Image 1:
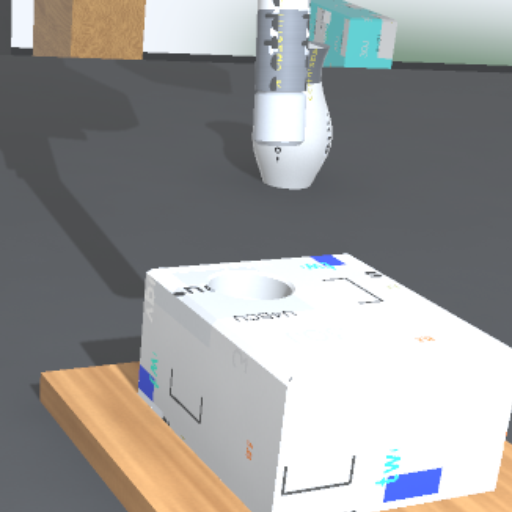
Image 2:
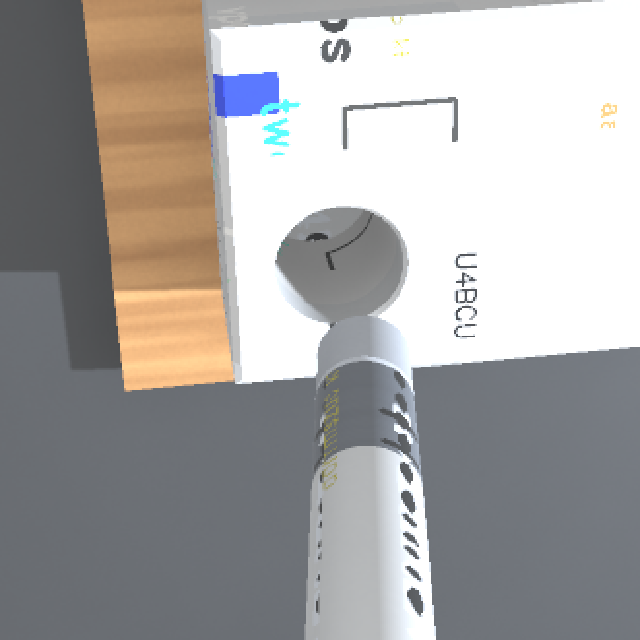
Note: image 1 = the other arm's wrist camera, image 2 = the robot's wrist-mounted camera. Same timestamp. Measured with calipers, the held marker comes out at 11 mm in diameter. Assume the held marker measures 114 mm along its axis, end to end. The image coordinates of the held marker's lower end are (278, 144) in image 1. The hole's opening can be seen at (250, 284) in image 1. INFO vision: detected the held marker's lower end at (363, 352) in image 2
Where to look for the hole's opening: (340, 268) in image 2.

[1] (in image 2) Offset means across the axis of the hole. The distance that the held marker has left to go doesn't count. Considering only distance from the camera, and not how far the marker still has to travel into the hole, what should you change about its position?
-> Move it farther from the camera
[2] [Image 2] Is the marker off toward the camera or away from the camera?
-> toward the camera
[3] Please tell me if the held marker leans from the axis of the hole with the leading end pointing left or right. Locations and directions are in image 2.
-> right
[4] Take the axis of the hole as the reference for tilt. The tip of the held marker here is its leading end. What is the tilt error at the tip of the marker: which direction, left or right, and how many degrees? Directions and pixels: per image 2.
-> Right, 8°
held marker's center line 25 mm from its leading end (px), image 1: (283, 23)
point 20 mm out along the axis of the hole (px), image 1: (259, 197)
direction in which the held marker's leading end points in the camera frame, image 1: [-0.01, 0.96, 0.27]
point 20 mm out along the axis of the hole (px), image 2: (363, 336)
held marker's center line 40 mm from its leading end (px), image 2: (368, 574)
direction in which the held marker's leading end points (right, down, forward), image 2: [0.06, -0.39, 0.92]
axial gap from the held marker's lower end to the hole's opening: 31.1 mm
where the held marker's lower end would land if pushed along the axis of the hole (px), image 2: (327, 242)
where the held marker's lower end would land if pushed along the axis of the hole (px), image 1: (263, 280)
